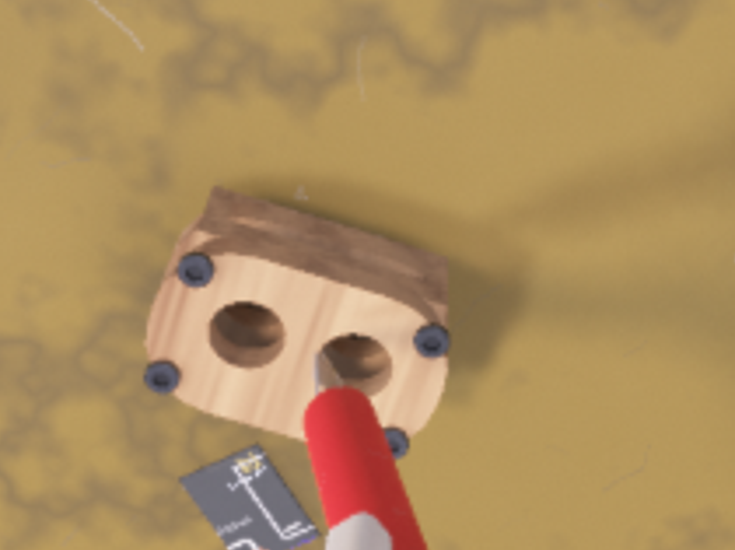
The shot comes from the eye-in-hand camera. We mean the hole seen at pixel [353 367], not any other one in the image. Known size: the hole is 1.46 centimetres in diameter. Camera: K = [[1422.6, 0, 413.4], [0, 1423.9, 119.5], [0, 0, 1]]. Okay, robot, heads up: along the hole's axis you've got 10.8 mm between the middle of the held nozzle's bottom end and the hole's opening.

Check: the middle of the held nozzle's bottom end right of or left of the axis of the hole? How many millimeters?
6.7 mm left
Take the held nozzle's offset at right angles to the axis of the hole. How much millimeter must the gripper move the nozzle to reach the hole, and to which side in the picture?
6.7 mm to the right
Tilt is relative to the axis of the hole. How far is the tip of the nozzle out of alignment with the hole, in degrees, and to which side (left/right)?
10.8 degrees, left
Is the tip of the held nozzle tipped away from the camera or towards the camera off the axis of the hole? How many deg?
11.0° away
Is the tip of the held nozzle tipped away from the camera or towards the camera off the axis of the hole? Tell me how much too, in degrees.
11.0° away
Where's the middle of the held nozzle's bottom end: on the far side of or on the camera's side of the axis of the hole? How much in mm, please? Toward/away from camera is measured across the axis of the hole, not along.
8.9 mm to the camera's side
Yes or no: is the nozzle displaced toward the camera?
Yes
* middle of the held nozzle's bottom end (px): (318, 353)
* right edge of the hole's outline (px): (392, 372)
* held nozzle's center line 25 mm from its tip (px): (337, 414)
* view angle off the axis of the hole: 33.1°
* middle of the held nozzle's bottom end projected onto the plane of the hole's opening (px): (323, 321)
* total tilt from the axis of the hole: 15.4°
